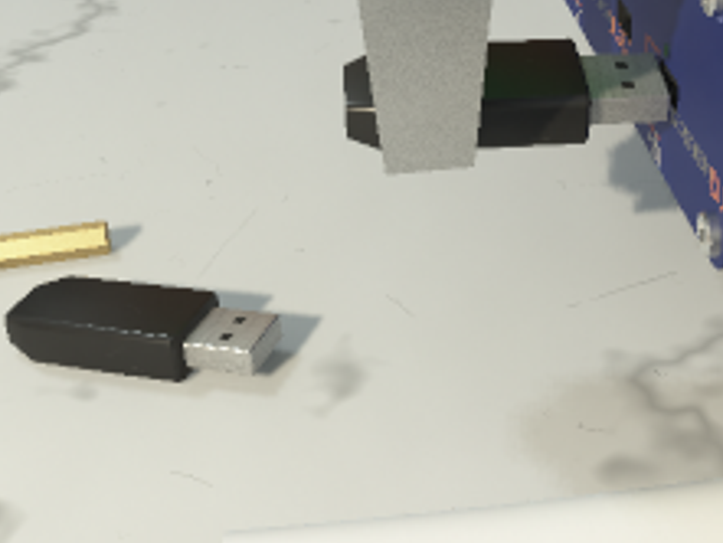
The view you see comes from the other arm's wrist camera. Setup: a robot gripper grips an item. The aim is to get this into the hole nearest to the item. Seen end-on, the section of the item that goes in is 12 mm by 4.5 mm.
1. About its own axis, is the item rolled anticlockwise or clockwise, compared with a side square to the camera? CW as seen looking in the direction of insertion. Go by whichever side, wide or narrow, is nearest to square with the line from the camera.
clockwise
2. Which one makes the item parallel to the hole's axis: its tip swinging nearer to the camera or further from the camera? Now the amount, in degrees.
1 deg nearer
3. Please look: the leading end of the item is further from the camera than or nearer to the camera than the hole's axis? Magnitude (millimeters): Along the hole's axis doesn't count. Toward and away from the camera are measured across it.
Hard to tell from this view: probably between 5.0 mm nearer and 5.0 mm further. A closer look or another angle would help.
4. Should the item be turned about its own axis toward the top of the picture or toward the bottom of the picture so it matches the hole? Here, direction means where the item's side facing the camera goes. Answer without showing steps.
up
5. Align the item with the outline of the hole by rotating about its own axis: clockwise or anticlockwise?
anticlockwise
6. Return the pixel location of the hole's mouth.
(668, 84)
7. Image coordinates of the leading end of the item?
(661, 86)
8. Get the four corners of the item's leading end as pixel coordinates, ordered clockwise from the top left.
(654, 51), (671, 96), (668, 122), (651, 76)
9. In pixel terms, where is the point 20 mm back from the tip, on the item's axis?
(526, 92)
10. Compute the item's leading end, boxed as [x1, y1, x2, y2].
[651, 51, 671, 122]
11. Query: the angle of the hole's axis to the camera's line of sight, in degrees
78
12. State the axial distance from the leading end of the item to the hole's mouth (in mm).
1.2
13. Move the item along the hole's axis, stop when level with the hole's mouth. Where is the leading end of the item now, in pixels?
(669, 85)
